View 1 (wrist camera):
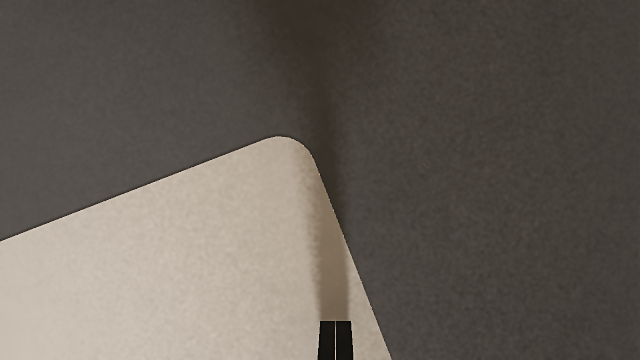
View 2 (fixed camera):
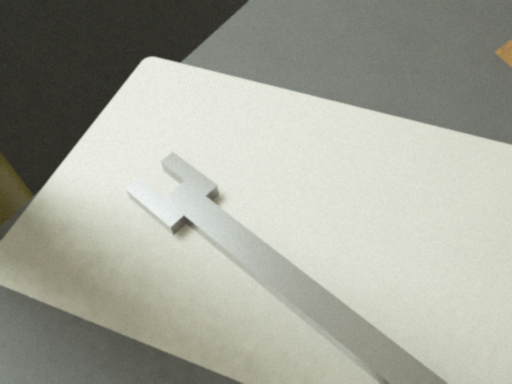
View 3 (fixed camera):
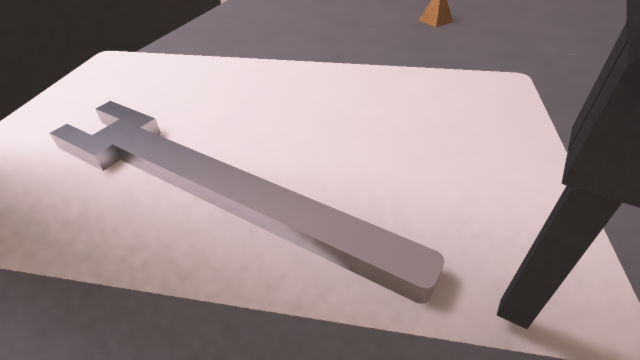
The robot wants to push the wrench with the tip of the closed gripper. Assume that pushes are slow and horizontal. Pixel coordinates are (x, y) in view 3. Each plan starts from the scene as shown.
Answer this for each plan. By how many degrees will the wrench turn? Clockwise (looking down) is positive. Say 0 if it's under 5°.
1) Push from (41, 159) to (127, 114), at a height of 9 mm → 17
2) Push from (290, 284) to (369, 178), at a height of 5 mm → -23
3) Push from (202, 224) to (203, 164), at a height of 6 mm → 0
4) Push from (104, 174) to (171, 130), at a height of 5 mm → 16
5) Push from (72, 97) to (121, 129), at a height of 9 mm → 0
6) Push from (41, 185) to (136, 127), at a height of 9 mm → 15
